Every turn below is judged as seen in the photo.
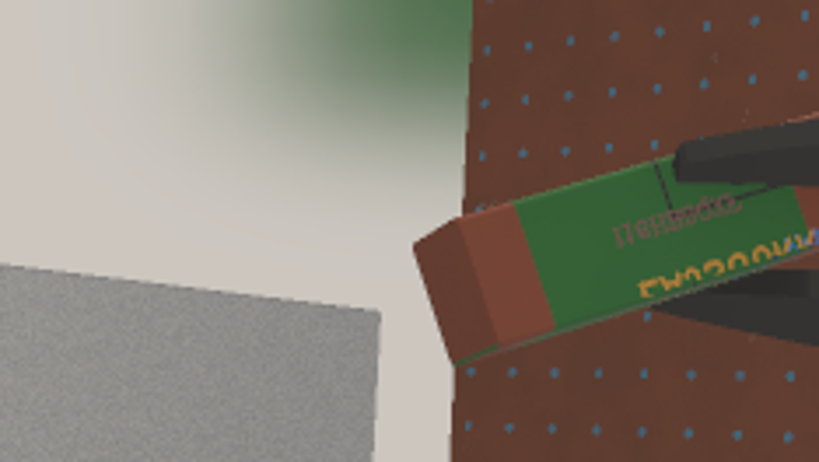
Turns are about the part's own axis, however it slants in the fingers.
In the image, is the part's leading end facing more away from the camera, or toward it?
toward
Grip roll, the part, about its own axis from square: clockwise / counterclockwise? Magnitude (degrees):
clockwise, 29 degrees
